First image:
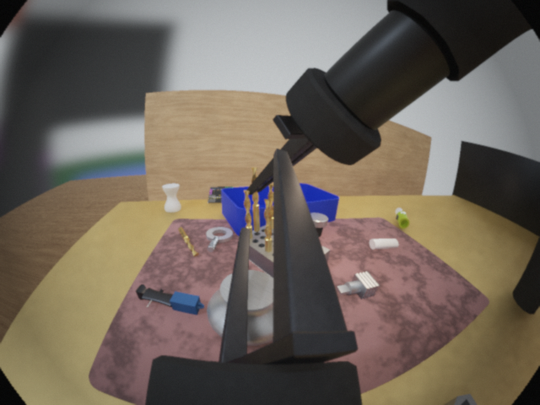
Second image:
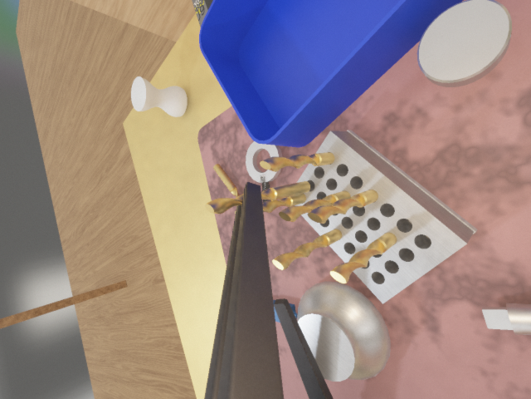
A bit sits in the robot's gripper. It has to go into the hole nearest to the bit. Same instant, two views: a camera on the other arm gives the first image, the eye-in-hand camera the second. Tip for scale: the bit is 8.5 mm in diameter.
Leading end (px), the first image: (256, 230)
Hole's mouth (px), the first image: (257, 233)
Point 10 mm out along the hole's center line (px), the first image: (256, 227)
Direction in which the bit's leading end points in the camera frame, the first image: [0.01, 0.92, 0.38]
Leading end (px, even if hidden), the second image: (306, 186)
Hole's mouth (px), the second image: (310, 185)
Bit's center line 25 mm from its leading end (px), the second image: (285, 191)
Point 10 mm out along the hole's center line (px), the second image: (302, 187)
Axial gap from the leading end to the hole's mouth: 0.0049 m
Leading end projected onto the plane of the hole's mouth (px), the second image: (310, 185)
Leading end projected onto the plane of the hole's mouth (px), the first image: (257, 233)

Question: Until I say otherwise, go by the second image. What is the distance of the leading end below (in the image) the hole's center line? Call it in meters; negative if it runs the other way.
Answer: 0.0000

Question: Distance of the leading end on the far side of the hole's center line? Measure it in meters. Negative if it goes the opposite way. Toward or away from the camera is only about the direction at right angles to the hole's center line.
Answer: 0.0000

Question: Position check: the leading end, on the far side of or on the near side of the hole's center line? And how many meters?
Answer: 0.0000 m
